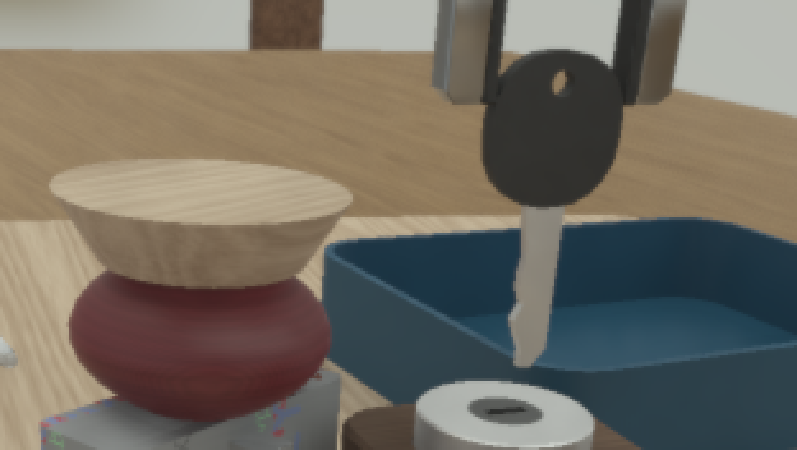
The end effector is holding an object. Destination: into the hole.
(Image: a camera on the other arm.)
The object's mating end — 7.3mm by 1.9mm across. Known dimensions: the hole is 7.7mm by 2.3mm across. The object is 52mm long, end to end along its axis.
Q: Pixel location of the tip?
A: (521, 365)
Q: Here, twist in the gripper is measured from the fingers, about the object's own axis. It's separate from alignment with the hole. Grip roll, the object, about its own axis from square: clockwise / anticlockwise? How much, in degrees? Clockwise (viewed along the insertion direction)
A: Hard to tell from this view: probably between 22° clockwise and 7° anticlockwise. A closer look or another angle would help.
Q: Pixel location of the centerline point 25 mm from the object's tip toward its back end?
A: (540, 221)
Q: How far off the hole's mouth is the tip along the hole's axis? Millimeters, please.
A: 8.7 mm
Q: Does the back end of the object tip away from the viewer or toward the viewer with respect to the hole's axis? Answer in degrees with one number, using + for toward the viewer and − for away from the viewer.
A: 0
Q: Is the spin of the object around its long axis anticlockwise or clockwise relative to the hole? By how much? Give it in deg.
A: Unclear from this view: somewhere between 19° clockwise and 10° anticlockwise. I'd look again from closer, or from another side.
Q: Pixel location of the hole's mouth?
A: (505, 411)
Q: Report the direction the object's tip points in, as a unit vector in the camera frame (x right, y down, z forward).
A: [-0.06, 0.89, 0.46]
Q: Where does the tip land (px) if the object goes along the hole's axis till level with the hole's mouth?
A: (515, 411)
